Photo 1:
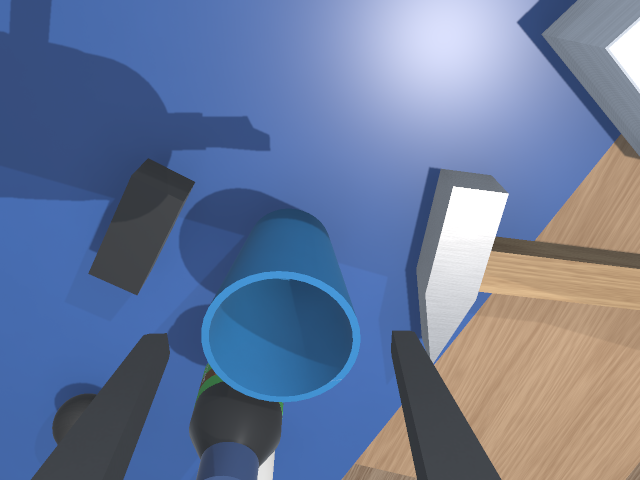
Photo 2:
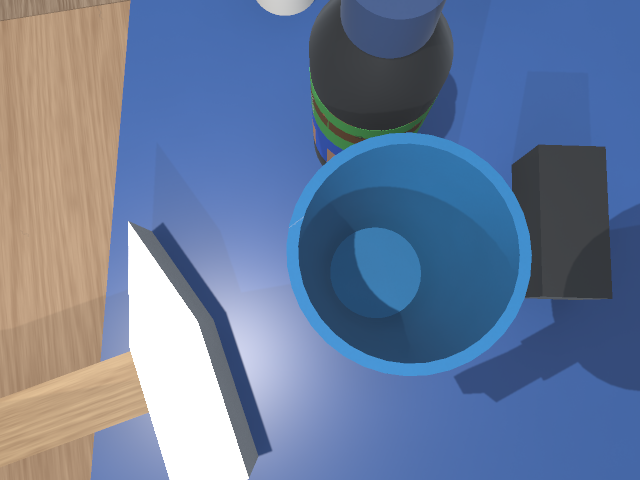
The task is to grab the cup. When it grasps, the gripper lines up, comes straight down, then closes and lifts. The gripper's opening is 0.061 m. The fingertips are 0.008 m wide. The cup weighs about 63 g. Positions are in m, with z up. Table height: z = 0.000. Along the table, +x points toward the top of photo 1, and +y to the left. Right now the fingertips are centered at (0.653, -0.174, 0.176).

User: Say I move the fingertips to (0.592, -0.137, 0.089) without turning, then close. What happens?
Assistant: It's held firmly, and lifts cleanly.

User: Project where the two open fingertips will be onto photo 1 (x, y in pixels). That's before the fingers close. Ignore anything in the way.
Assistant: (150, 337) and (280, 336)

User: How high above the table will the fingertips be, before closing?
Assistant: 0.089 m

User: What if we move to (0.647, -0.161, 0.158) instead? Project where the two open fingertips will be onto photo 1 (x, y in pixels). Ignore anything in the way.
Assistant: (141, 324) and (339, 322)

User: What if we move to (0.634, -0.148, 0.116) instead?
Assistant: (143, 291) and (300, 289)

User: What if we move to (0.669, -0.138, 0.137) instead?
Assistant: (79, 231) and (267, 229)

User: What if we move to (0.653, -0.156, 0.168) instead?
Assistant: (111, 326) and (324, 323)

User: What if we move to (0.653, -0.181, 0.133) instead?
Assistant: (218, 267) and (393, 265)

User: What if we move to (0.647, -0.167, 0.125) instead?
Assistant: (183, 272) and (351, 270)

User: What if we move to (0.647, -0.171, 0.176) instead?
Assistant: (158, 361) and (377, 359)

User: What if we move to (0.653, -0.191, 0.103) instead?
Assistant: (254, 231) and (408, 229)
